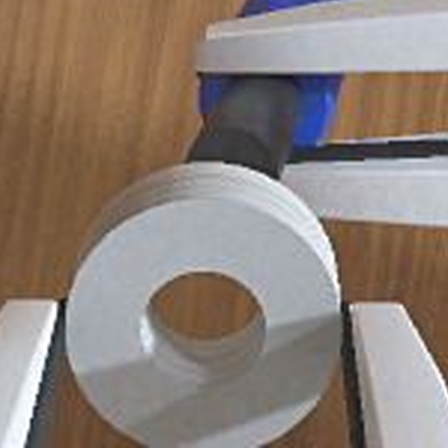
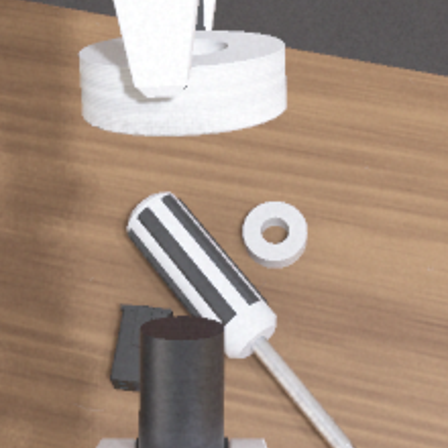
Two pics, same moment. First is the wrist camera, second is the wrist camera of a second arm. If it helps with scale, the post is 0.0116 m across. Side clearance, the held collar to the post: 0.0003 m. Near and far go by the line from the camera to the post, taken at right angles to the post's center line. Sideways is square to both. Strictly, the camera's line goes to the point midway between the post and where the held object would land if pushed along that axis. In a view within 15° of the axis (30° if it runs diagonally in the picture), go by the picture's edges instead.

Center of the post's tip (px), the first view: (231, 172)
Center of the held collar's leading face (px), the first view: (206, 285)
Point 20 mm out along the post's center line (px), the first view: (198, 243)
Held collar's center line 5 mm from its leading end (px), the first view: (204, 310)
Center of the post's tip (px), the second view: (182, 327)
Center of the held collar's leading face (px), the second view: (185, 110)
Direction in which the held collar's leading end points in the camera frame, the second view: [0.03, 0.98, 0.19]
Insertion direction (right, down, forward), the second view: [-0.02, 1.00, 0.03]
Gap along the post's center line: 30.0 mm
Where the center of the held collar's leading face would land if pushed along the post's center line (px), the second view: (182, 333)
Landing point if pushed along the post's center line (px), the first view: (253, 172)
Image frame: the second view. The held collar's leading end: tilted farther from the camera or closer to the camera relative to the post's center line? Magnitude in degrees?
Farther, 9°
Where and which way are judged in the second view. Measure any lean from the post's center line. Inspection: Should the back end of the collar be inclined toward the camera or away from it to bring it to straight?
The back end should be inclined 9° away from the camera.
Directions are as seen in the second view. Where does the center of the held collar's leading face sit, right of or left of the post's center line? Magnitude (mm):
0.0 mm
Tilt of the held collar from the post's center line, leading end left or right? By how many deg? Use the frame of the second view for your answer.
Right, 3°
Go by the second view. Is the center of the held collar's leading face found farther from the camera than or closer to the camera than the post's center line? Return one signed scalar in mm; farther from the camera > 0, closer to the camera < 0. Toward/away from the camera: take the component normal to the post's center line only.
-2.8
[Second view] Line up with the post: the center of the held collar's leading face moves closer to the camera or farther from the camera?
Farther
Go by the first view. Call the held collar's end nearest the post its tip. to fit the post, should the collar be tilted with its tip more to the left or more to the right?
right
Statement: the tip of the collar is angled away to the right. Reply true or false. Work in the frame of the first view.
false
